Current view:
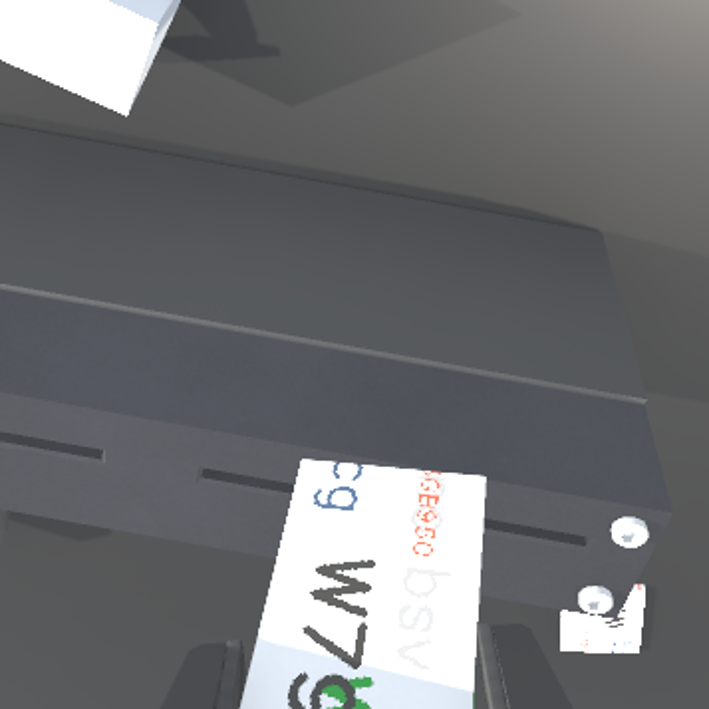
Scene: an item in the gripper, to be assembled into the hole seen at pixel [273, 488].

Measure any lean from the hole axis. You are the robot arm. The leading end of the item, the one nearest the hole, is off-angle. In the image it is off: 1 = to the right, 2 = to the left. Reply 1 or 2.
1

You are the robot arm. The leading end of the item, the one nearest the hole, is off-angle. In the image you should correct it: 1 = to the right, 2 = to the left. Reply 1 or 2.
2

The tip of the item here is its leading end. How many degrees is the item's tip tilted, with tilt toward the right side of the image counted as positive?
5°

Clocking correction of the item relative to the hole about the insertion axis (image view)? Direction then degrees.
CW 14 deg

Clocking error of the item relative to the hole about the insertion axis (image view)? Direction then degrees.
CCW 14 deg

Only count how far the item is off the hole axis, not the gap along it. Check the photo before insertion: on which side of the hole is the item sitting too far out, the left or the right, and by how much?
The right, 17.1 mm

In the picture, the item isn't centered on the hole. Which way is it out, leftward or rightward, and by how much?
Rightward, 17.1 mm

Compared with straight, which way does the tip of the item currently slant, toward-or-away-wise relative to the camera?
Toward the camera

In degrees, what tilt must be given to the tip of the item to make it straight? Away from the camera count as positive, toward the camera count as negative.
+5°

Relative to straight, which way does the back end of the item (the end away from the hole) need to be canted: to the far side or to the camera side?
Camera side

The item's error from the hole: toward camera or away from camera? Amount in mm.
Toward camera, 32.2 mm.

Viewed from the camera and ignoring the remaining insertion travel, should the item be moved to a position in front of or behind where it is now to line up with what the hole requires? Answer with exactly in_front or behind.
behind

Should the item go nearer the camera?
No
